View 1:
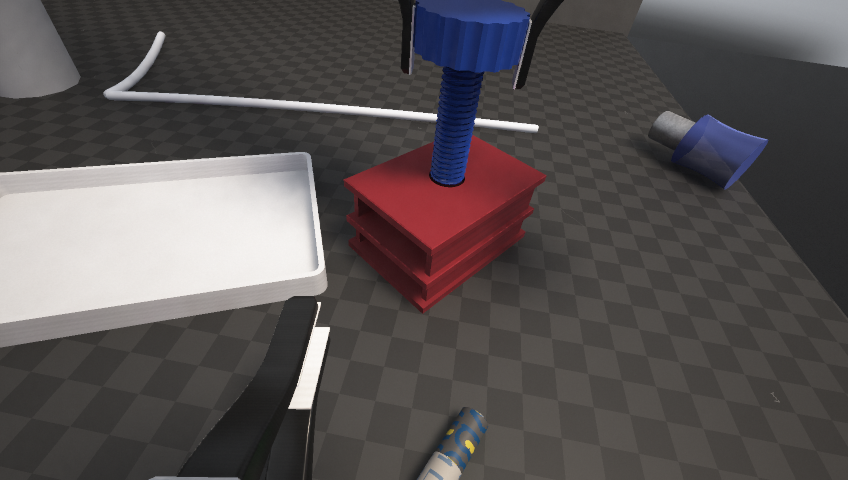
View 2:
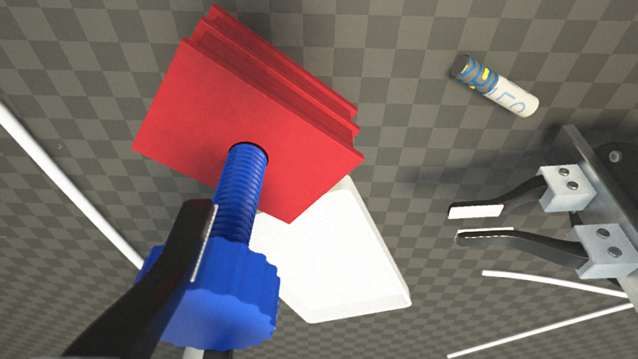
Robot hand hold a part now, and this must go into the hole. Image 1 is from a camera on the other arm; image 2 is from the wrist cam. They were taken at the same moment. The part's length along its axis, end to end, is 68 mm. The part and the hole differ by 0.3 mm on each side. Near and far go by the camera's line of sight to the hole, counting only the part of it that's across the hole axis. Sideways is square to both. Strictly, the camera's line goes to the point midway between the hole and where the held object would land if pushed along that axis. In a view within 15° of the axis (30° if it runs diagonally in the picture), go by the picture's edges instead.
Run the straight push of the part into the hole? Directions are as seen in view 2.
Yes. It's lined up and straight, so slide it straight in.
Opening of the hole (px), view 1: (447,176)
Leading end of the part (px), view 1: (447,175)
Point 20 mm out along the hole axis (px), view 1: (453,137)
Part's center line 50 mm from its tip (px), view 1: (464,61)
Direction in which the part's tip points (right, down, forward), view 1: [-0.09, 0.72, 0.69]
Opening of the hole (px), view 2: (248,157)
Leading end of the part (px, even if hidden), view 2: (247,158)
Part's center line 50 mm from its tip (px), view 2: (218,264)
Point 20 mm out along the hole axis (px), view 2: (238,192)
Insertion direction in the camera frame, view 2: [0.02, -0.69, 0.73]
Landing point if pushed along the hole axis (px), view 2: (248,157)
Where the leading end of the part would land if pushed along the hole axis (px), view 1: (447,176)
